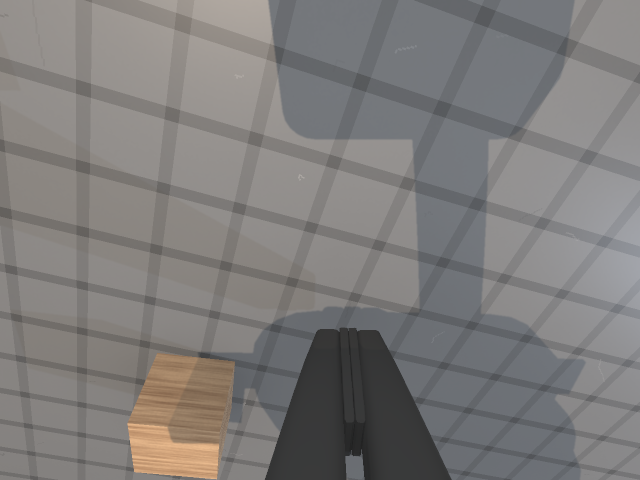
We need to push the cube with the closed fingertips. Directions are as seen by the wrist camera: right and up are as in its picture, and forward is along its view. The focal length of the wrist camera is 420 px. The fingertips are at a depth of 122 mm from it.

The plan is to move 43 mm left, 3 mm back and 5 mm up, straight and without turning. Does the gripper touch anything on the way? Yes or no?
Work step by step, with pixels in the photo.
Path of the gripper's tip: (346, 344) to (196, 328)
Height above the table: 12 mm to 12 mm
Nothing is in the way.
Answer: No
